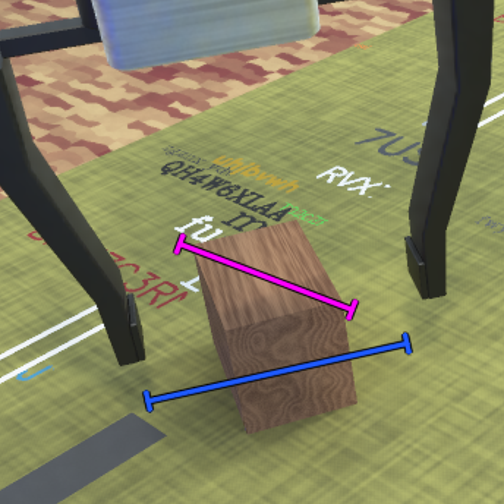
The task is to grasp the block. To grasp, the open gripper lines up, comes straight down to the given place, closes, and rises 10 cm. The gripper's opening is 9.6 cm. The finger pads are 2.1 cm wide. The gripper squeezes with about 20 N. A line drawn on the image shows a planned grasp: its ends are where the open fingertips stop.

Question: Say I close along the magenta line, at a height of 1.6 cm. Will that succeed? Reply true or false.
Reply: false
